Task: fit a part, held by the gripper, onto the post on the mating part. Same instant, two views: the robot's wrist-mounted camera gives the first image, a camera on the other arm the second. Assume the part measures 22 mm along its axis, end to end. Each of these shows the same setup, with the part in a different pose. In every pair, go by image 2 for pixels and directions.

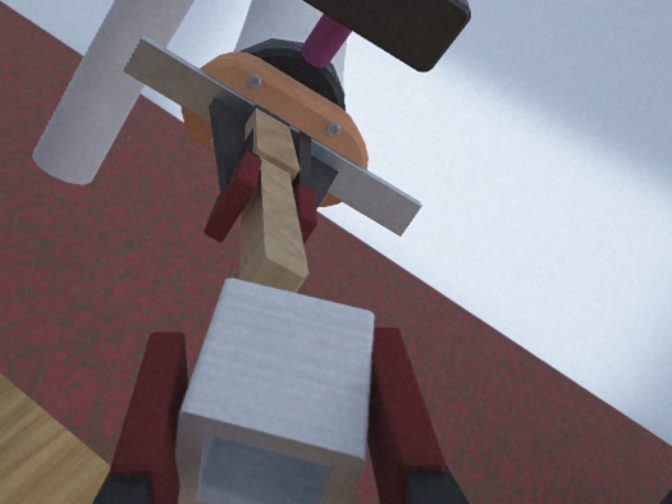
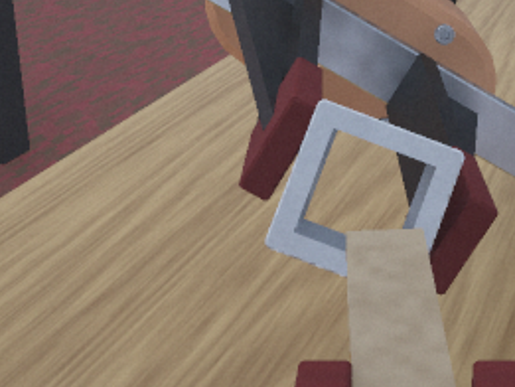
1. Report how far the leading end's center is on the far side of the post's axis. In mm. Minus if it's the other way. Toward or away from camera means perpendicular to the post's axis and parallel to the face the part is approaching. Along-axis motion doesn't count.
0

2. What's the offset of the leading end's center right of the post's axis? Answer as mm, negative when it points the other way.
-2

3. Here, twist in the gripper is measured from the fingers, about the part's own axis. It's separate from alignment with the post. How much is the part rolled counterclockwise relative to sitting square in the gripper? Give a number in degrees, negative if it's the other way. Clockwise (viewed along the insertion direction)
-9

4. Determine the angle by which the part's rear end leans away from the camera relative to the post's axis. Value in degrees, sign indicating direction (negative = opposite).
+21

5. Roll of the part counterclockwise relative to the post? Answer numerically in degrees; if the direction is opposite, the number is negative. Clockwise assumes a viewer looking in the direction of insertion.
+22

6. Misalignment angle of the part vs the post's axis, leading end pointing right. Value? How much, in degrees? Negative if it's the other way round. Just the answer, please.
0
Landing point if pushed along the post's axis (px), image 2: (370, 259)
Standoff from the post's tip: 17 mm

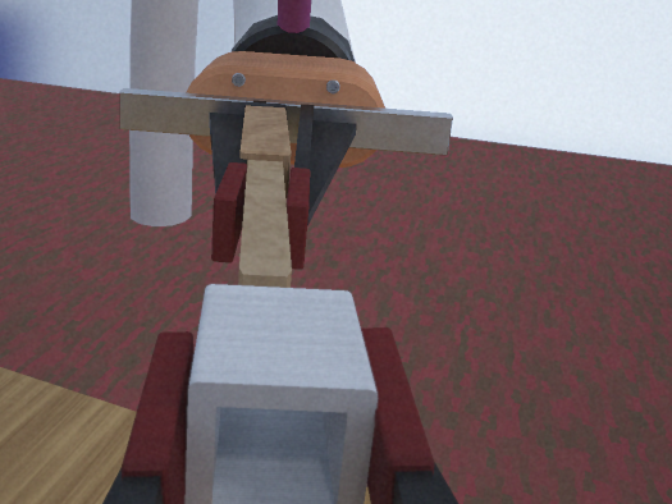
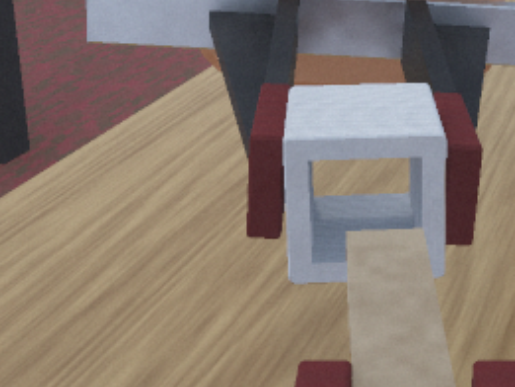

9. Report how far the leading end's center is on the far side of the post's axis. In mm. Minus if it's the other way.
0

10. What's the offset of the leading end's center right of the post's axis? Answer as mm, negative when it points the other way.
-2

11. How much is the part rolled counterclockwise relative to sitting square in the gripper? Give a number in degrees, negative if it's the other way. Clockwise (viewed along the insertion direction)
-5

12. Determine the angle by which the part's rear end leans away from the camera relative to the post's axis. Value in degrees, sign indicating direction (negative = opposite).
0

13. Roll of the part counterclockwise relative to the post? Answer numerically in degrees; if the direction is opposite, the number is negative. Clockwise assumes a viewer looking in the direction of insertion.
0

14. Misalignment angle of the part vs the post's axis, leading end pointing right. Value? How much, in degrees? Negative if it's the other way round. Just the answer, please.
0
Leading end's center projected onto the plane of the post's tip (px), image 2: (371, 264)
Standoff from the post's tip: 15 mm

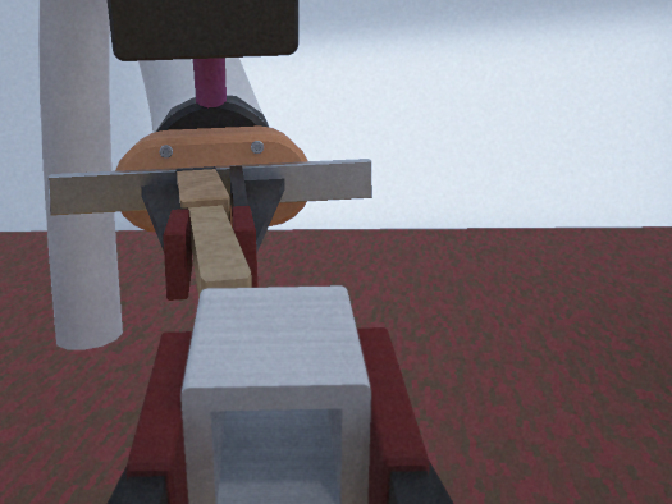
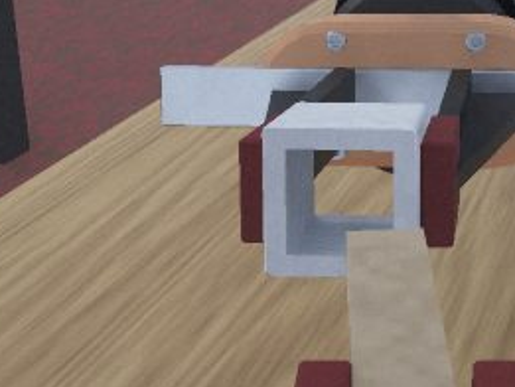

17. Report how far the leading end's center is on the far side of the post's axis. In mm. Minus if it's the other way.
+1

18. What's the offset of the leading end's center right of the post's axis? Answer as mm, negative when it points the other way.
-5

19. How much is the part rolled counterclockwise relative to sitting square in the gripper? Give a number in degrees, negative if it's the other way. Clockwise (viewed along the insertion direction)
0

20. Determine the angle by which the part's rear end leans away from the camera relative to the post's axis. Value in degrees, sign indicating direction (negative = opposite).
+11

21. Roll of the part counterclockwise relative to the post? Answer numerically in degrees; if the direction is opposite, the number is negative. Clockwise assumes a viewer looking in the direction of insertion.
0

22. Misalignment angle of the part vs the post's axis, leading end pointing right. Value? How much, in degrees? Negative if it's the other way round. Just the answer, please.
-9
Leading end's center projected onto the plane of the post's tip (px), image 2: (340, 271)
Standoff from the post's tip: 19 mm

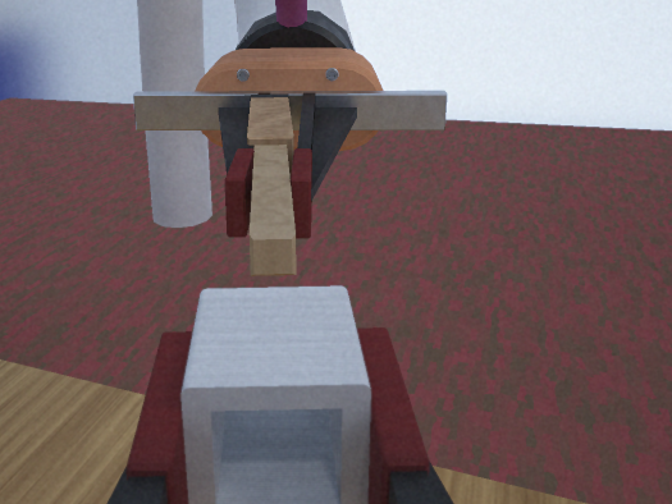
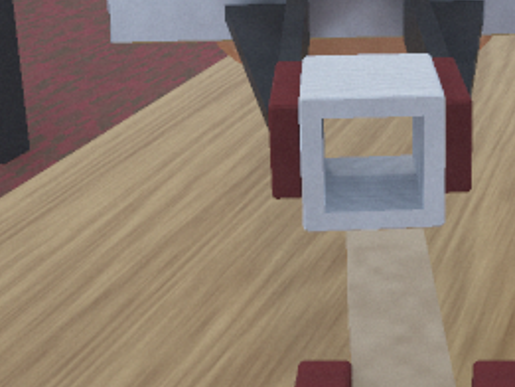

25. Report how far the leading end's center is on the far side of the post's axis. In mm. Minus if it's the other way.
0

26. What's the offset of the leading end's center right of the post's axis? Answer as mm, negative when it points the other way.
0

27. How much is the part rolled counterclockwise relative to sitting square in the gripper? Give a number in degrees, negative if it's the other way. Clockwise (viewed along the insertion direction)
0

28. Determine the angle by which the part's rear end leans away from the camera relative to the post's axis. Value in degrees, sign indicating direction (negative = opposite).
0

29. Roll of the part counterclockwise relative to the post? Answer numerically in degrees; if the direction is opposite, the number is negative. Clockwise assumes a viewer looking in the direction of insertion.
0

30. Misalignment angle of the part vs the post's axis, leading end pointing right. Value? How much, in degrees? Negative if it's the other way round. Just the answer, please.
0
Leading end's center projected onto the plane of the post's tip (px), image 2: (384, 261)
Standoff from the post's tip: 29 mm
